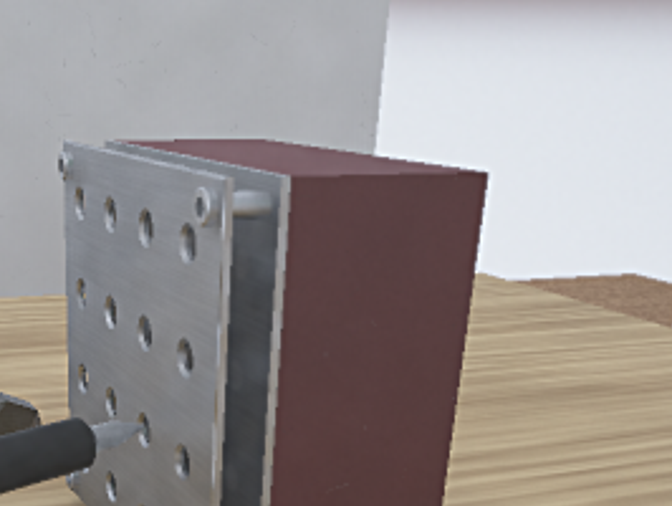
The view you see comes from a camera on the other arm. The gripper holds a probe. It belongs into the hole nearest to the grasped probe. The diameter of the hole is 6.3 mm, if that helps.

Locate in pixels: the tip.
(143, 425)
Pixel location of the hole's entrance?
(143, 430)
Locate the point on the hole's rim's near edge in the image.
(148, 429)
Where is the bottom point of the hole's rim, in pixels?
(145, 443)
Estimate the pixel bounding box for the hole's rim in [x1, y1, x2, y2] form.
[138, 416, 148, 443]
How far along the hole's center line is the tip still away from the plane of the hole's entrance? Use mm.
1.3 mm
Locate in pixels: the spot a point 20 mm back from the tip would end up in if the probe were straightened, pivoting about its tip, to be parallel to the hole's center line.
(57, 435)
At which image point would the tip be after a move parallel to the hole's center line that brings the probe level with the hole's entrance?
(148, 425)
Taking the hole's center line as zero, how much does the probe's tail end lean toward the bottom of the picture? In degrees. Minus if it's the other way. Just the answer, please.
7
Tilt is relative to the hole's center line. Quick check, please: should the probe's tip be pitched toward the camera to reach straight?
Yes
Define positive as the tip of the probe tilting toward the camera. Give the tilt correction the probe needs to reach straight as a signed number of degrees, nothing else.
19
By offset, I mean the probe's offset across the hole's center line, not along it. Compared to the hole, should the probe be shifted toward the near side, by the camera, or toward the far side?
Toward the far side, 3.4 mm.
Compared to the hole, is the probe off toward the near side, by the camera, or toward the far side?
Toward the near side, 3.4 mm.
